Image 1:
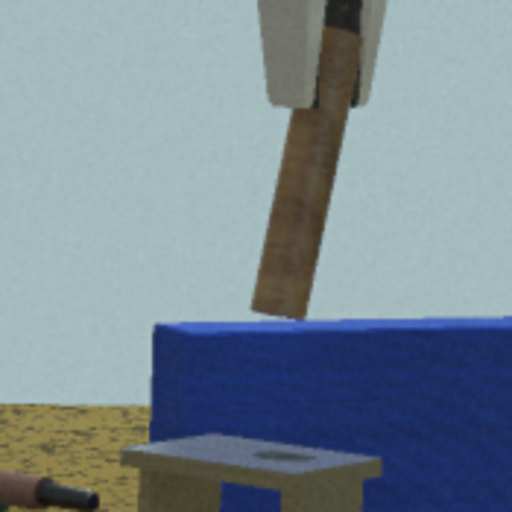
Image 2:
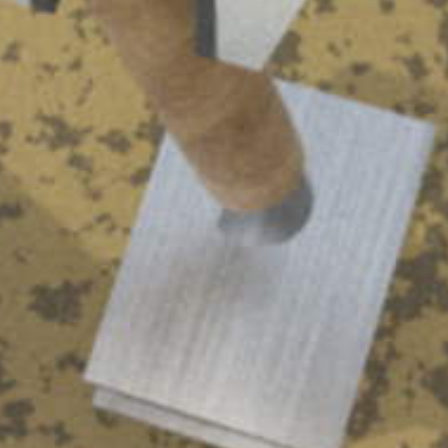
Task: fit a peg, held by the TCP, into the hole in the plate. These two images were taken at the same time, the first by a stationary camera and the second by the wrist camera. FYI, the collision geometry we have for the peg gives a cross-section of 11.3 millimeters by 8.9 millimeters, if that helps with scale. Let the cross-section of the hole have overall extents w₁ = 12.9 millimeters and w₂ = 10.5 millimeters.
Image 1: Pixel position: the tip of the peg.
(277, 315)
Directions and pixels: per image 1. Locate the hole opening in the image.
(284, 456)
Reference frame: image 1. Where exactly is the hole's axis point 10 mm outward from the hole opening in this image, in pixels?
(286, 406)
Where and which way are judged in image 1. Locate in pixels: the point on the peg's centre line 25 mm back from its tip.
(303, 192)
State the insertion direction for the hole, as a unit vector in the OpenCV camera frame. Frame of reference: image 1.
[-0.04, 0.98, 0.19]
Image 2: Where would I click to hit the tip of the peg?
(251, 160)
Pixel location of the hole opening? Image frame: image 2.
(260, 195)
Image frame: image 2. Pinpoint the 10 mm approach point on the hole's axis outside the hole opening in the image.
(264, 174)
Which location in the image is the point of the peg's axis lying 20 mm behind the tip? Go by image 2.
(209, 86)
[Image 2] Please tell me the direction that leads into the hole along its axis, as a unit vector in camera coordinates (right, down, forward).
[0.09, 0.22, 0.97]
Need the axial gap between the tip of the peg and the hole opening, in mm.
27.9
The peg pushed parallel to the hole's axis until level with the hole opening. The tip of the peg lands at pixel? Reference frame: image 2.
(241, 222)
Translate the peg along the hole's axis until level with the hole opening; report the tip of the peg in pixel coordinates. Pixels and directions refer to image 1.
(272, 453)
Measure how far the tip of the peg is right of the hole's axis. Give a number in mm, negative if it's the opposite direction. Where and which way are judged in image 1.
-2.5
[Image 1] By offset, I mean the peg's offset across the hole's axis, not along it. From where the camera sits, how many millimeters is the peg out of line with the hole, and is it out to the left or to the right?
2.5 mm, to the left
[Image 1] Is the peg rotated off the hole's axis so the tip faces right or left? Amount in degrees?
10 degrees left
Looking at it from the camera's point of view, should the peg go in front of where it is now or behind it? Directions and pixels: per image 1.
front
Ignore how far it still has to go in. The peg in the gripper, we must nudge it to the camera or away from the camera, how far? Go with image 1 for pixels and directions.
To the camera, 3.3 mm.
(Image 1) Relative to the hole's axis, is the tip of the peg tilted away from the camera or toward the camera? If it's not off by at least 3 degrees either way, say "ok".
toward
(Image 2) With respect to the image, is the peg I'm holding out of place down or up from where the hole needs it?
down
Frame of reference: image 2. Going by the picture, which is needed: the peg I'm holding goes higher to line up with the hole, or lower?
higher
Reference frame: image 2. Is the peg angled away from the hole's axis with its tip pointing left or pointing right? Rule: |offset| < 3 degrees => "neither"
right
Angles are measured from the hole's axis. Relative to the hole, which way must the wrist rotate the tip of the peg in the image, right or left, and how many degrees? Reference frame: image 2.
Left, 13 degrees
